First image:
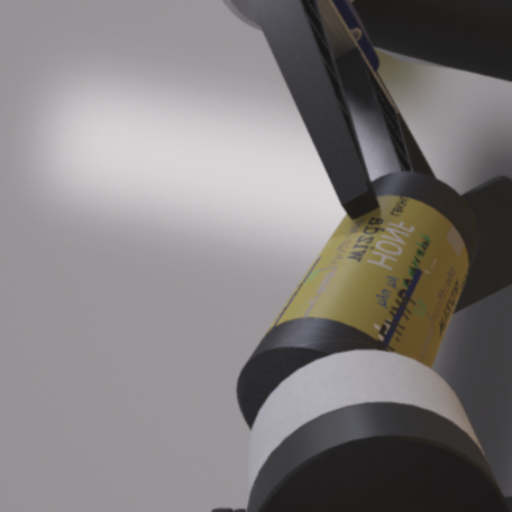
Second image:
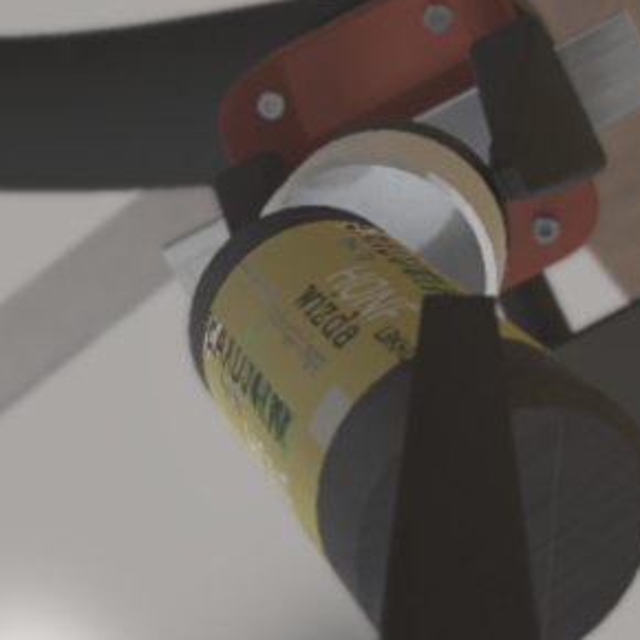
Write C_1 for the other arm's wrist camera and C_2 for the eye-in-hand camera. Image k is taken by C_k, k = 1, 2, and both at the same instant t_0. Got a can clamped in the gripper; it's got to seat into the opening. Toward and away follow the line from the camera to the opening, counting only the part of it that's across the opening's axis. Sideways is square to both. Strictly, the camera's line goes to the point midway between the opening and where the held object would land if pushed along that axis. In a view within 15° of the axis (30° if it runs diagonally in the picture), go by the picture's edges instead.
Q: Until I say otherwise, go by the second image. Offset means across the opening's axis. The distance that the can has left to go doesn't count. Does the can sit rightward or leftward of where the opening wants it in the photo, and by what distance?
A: Leftward, 5.4 mm
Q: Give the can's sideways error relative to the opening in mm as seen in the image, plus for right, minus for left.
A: -5.4 mm
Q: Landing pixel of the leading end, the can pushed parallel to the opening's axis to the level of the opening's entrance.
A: (320, 285)
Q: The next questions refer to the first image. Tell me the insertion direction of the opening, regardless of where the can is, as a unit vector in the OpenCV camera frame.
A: [0.12, 0.30, -0.95]
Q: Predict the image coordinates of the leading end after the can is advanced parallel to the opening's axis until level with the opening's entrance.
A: (317, 467)
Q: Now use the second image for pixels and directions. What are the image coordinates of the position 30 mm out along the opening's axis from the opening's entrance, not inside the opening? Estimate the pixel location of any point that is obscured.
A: (327, 356)
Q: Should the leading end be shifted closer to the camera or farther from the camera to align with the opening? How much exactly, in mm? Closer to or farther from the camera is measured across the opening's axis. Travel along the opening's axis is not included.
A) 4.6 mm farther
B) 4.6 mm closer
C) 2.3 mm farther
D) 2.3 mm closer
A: B
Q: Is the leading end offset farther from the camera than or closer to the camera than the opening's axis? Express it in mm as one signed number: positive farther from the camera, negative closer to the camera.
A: +4.6
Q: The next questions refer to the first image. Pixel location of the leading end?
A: (312, 424)
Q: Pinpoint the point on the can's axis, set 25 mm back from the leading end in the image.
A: (360, 333)
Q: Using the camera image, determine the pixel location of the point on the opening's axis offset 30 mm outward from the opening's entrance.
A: (342, 363)
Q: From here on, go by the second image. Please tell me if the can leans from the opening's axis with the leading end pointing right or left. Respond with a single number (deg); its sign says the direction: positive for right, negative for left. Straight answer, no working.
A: -25
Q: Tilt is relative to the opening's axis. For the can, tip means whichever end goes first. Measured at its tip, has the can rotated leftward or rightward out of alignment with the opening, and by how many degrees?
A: Leftward, 25°
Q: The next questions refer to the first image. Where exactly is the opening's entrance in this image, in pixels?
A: (360, 450)
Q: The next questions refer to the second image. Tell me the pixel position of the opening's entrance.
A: (371, 278)
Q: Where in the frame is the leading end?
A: (300, 315)
